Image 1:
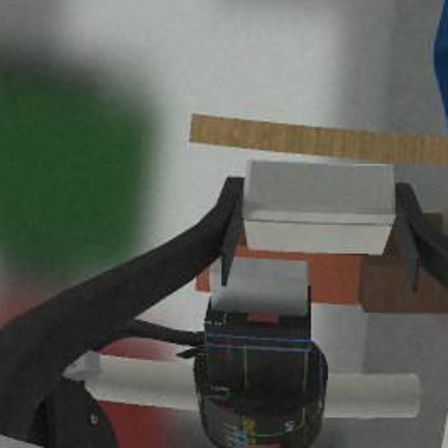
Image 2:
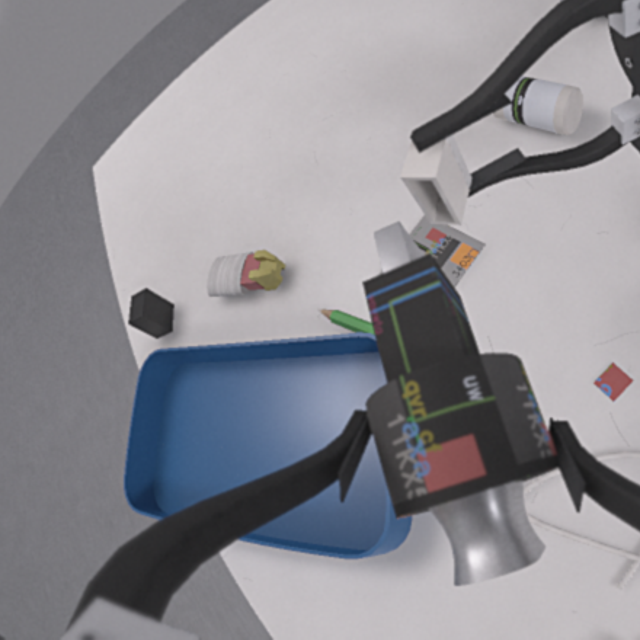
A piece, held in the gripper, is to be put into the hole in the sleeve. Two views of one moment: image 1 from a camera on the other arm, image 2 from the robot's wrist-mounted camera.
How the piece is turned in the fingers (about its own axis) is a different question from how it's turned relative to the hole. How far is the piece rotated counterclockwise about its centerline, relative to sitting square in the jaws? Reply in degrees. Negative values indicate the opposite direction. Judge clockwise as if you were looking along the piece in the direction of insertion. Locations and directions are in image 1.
17.5
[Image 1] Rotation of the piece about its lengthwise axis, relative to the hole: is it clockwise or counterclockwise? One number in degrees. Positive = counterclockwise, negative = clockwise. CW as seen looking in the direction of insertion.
-0.5
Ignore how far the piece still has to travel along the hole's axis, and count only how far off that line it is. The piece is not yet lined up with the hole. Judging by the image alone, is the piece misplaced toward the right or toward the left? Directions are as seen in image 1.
Toward the left
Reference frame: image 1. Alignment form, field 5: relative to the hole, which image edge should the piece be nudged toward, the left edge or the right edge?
Right edge
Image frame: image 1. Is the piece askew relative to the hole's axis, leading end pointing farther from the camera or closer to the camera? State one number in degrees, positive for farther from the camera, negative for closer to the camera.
29.0
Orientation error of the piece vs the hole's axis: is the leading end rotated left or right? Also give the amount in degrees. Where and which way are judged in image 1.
2.6° right
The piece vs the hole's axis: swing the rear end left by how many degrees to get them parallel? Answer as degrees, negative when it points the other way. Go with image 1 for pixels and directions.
-2.6
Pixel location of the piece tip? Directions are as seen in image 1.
(259, 266)
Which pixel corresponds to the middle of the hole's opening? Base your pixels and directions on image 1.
(316, 229)
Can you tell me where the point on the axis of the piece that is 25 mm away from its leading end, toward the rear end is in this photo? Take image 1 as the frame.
(259, 323)
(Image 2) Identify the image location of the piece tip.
(403, 247)
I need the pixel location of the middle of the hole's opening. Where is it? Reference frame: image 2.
(432, 202)
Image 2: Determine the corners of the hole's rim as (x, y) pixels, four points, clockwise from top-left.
(407, 180), (431, 180), (455, 222), (433, 221)
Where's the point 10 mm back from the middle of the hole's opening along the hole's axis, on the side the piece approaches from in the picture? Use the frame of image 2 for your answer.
(426, 226)
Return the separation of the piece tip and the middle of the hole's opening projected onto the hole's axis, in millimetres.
27
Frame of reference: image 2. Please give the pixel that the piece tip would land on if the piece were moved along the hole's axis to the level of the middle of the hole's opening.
(421, 178)
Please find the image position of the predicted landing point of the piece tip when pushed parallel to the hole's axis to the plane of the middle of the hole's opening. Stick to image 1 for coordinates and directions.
(254, 230)
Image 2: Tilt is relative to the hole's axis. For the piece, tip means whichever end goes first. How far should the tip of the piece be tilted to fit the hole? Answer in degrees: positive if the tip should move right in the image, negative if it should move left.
+25.6°
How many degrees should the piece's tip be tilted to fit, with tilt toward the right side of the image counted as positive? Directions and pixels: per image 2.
25.6°
